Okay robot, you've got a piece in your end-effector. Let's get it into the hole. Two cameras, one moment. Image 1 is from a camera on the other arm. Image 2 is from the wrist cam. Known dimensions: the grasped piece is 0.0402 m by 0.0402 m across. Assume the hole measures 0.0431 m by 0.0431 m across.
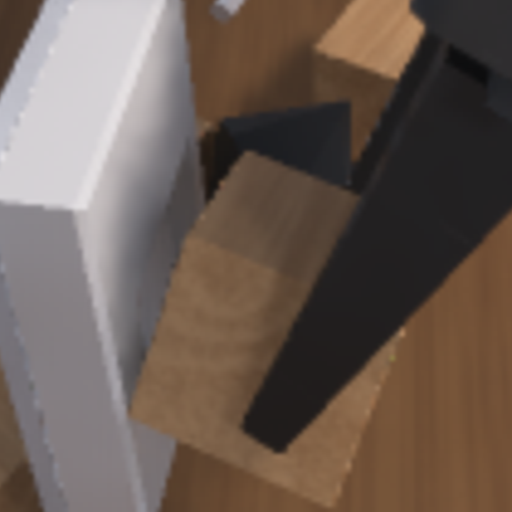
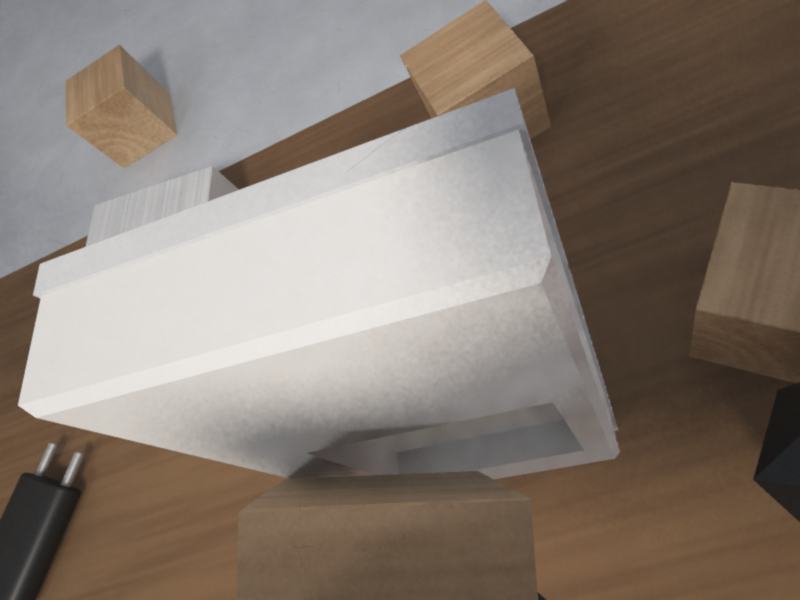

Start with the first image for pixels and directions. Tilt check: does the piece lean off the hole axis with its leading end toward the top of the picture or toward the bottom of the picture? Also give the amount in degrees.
Up, 16°
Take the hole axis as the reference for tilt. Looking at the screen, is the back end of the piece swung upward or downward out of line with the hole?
downward
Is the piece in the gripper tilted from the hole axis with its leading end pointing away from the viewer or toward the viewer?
Toward
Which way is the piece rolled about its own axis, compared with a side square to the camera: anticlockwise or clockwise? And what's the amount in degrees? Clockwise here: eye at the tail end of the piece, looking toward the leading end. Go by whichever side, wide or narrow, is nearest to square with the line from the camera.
Anticlockwise, 31°
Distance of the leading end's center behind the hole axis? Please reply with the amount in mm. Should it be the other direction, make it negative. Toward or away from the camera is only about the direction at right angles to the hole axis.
-18
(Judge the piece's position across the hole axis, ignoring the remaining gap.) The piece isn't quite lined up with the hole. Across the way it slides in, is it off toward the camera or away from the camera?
toward
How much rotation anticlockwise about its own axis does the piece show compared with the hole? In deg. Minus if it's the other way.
-24
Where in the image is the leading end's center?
(188, 276)
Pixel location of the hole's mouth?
(174, 281)
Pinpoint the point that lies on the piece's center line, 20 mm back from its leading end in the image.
(284, 317)
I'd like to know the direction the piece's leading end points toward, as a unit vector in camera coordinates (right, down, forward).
[-0.92, -0.36, 0.16]
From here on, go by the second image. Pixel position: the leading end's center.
(384, 486)
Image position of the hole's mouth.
(459, 451)
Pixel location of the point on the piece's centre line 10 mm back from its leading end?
(385, 548)
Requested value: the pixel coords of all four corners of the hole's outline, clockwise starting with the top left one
(305, 452), (552, 402), (584, 450), (400, 483)
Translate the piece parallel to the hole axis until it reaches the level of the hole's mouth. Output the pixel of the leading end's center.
(381, 447)
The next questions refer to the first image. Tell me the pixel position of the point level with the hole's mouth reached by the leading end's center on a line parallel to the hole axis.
(155, 272)
